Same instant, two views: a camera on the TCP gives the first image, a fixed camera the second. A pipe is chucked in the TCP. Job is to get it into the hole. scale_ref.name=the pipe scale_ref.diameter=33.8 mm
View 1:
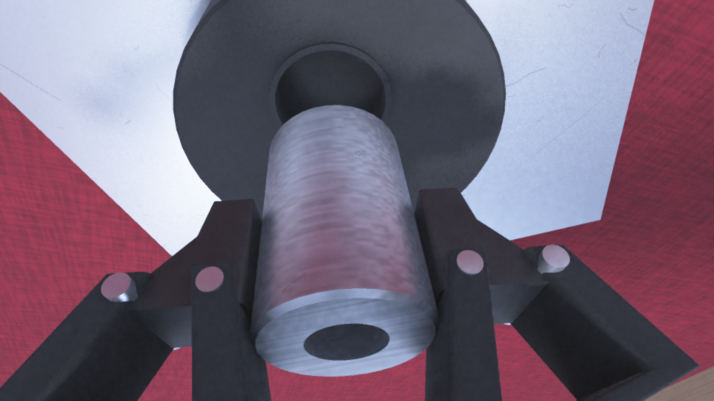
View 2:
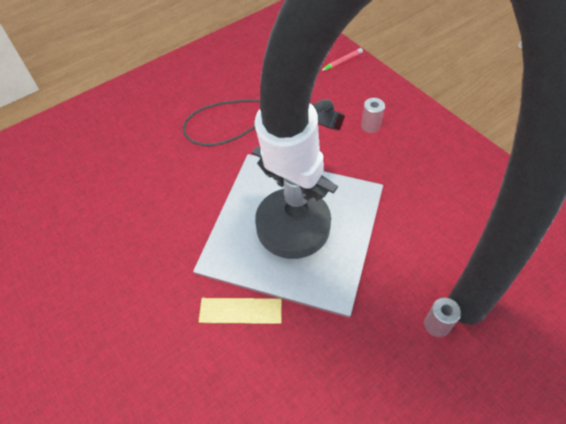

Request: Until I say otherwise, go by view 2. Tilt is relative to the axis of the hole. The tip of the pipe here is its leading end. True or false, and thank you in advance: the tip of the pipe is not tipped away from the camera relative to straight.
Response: False

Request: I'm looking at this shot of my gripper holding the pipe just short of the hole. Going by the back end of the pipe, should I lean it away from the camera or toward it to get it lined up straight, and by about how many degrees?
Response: Away from the camera, 2°

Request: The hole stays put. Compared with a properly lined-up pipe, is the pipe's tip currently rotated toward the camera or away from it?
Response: The tip is rotated 2° away from the camera.
